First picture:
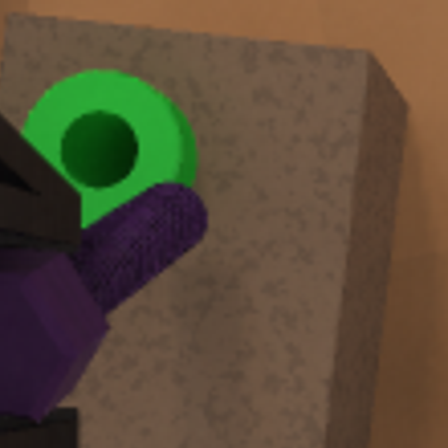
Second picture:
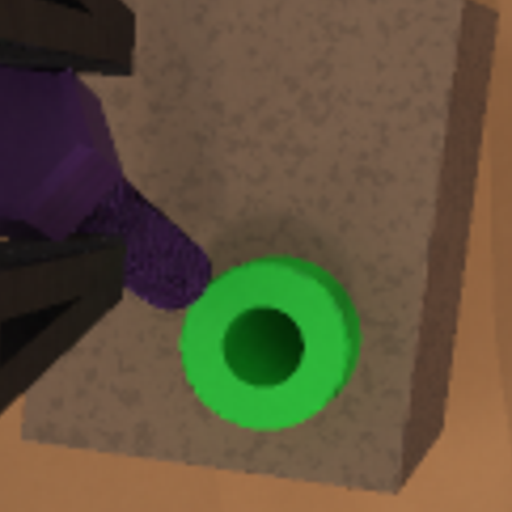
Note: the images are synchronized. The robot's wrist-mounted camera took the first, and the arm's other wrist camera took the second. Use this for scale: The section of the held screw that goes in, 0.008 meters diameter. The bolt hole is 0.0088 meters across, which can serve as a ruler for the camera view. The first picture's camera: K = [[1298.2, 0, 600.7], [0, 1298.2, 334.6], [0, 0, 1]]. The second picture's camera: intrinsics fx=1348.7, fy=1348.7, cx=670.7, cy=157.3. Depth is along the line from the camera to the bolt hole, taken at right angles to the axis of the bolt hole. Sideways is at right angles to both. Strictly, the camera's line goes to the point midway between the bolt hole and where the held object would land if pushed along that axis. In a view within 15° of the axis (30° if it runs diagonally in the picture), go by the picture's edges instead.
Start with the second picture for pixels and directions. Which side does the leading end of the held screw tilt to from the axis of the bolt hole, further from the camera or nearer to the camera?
Further
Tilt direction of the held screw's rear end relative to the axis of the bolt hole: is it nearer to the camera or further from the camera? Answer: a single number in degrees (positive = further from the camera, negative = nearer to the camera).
-12.0
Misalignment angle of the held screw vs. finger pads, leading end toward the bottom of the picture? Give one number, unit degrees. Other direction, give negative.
+19.4
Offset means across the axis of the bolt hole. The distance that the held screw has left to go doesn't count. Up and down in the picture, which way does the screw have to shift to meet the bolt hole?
Down
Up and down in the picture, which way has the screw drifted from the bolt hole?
Up
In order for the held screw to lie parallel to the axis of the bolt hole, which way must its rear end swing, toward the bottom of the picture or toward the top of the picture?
Down
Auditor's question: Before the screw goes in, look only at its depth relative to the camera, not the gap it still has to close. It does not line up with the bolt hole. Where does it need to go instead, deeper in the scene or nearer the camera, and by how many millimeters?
Nearer the camera, 4.6 mm
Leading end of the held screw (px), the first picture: (174, 215)
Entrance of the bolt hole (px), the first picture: (99, 149)
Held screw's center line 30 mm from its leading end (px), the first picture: (56, 298)
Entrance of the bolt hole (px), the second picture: (263, 346)
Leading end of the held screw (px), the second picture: (175, 275)
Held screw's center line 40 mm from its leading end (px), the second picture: (14, 148)
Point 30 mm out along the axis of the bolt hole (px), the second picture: (153, 412)
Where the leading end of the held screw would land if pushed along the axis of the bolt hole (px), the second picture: (180, 273)
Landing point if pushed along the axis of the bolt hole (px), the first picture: (178, 217)
